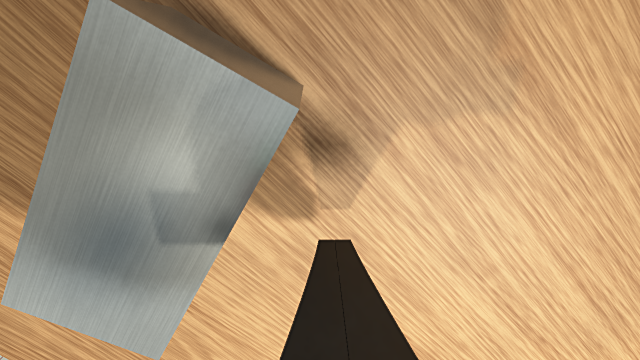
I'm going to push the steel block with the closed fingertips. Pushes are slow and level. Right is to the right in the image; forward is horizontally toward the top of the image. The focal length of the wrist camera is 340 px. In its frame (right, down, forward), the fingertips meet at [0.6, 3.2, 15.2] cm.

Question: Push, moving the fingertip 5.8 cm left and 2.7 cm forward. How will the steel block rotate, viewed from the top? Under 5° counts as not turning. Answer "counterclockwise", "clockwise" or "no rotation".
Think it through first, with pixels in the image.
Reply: The push goes from [334, 251] to [193, 197].
In the image, it goes mostly left.
The center of mass is at [164, 185].
The push's line passes through the center of mass.
Pushing left, through the center of mass, slides it with almost no turn.
Answer: no rotation

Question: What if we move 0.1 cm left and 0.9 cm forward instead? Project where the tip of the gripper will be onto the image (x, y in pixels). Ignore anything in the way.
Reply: [332, 233]

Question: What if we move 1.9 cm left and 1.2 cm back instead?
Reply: [291, 272]

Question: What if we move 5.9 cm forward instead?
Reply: [336, 120]

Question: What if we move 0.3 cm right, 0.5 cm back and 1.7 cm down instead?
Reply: [337, 239]
